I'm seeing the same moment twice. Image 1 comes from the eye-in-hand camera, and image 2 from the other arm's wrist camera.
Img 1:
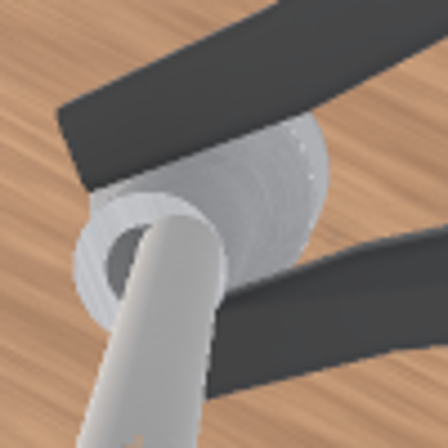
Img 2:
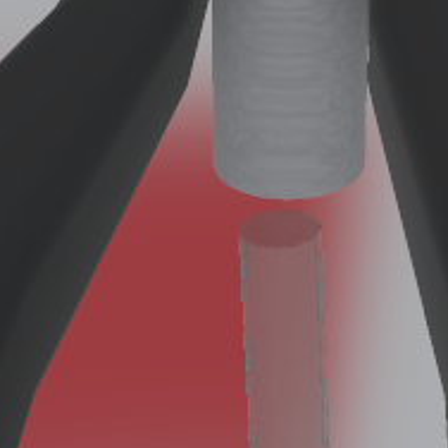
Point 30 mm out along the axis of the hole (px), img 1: [108, 321]
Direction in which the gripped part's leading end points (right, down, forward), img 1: [-0.01, -0.29, 0.96]
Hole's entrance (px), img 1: [149, 269]
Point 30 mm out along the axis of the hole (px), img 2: [288, 408]
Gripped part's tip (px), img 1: [180, 256]
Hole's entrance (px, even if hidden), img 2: [289, 161]
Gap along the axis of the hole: 5.4 mm
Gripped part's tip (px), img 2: [280, 228]
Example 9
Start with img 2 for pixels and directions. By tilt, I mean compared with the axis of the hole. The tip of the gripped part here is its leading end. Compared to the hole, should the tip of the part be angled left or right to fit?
Right.
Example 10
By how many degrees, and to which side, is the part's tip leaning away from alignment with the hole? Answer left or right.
3 degrees, left
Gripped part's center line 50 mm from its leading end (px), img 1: [155, 366]
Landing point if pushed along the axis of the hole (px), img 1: [186, 248]
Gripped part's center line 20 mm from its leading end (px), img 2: [287, 403]
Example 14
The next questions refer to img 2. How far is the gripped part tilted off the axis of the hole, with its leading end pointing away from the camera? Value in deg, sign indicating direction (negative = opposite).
4
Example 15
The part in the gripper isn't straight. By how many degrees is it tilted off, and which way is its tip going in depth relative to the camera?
4°, tip away from the camera
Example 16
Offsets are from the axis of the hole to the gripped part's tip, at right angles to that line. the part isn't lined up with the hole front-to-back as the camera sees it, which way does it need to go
back, away from the camera
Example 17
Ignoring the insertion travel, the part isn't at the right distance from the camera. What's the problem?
It's too close to the camera.
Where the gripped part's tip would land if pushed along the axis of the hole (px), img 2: [280, 181]
